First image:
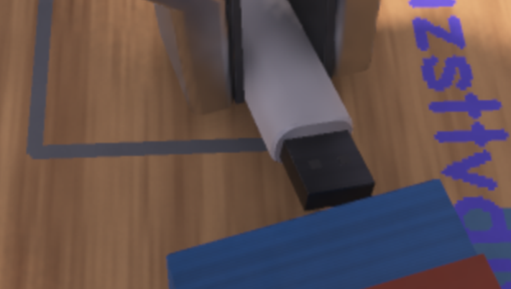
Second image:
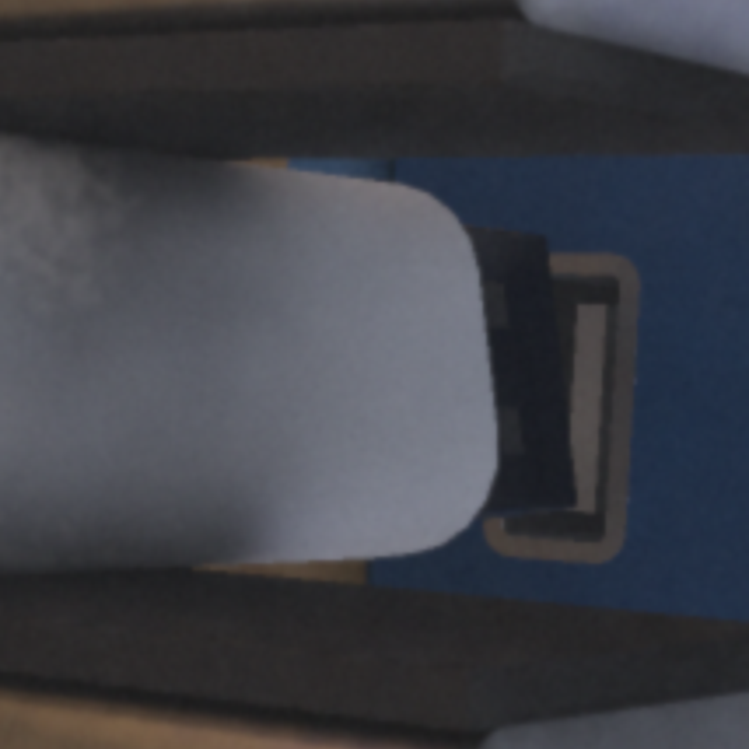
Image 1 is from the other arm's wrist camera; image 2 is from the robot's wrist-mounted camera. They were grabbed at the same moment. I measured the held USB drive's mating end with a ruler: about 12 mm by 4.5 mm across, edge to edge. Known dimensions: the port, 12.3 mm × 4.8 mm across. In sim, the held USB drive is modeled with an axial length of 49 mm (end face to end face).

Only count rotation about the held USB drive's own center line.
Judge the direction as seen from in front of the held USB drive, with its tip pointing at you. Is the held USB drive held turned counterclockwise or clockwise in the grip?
Clockwise
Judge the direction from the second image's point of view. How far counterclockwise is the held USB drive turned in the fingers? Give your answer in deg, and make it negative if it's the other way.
10
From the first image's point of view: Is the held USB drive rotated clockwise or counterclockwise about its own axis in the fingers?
Clockwise
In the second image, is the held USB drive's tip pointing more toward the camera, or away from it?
Away
